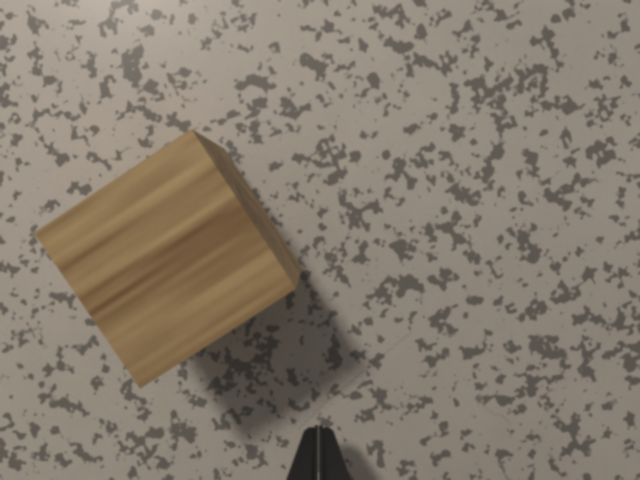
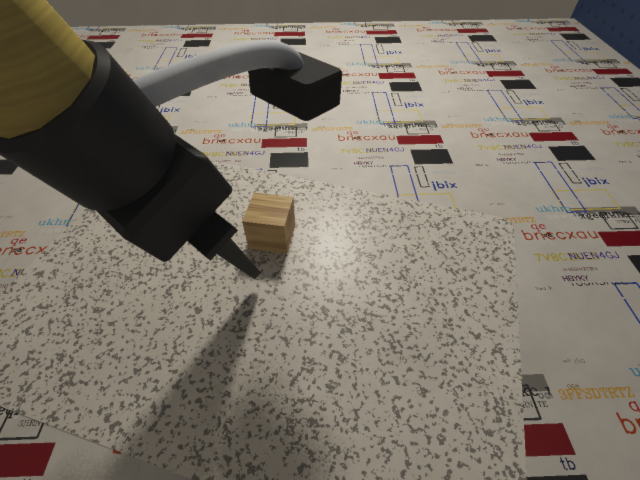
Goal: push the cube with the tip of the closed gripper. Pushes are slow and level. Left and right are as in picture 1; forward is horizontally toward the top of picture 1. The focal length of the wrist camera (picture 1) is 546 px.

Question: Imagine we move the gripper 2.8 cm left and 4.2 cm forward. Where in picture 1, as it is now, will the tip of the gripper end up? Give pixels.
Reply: [208, 274]

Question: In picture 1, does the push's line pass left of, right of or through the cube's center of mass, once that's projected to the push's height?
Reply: Through it

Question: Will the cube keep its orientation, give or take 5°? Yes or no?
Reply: Yes
